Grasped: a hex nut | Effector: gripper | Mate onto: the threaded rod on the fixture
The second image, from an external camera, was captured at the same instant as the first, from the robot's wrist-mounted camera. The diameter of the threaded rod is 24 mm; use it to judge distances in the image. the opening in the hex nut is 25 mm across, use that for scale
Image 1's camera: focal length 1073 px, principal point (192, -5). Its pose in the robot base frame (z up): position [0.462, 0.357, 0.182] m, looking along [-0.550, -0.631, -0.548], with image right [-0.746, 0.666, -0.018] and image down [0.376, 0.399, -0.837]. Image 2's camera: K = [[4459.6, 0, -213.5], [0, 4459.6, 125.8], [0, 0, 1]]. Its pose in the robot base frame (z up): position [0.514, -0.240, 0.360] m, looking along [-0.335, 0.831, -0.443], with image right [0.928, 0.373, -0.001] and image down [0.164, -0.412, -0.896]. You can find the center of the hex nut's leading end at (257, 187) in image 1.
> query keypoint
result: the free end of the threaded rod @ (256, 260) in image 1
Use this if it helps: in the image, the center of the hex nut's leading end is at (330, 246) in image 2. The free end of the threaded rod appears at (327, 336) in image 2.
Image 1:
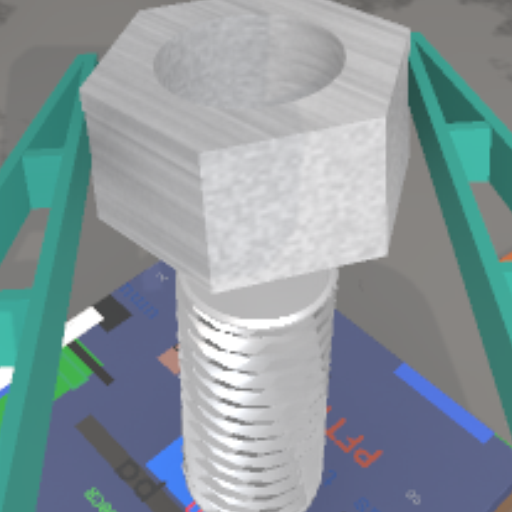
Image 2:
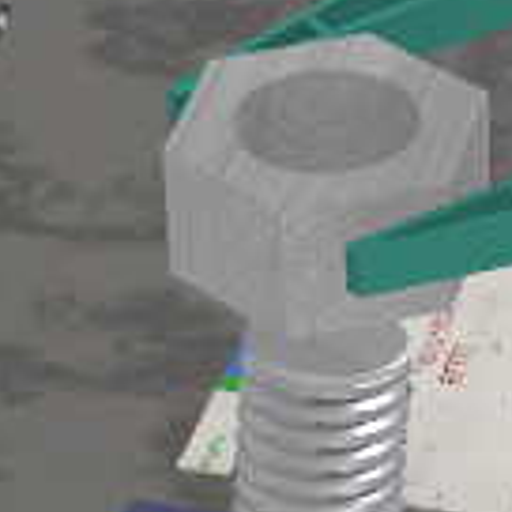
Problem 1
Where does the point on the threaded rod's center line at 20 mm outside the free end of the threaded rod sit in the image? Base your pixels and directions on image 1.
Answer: (258, 155)

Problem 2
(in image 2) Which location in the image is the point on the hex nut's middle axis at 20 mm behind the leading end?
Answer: (326, 122)

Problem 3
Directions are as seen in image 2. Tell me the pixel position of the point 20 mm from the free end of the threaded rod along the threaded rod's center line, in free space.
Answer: (335, 206)

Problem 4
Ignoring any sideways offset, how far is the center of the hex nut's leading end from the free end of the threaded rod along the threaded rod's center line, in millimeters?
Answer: 13.9 mm

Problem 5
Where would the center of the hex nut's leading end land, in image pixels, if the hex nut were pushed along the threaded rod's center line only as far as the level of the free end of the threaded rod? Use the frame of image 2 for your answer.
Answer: (325, 336)

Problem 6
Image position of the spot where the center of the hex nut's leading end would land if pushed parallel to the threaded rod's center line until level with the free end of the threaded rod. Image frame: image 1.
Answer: (256, 258)

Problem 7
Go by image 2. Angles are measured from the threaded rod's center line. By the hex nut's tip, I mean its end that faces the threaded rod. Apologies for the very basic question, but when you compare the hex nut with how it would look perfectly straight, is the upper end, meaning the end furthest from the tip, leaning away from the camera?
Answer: No

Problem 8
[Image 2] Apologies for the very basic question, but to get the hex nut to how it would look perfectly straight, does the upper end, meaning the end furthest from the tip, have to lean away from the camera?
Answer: Yes

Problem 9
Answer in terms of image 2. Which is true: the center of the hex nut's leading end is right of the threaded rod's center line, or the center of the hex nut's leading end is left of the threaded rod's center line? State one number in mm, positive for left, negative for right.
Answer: 0.3

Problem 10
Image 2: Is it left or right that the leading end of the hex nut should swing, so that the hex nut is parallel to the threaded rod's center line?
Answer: left

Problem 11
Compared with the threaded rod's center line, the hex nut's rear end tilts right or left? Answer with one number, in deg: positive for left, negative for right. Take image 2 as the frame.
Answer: 4

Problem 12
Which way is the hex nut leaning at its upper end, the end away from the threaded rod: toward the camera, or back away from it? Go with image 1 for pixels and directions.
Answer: Back away from it

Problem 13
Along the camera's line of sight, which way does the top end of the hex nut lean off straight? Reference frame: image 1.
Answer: Away from the camera
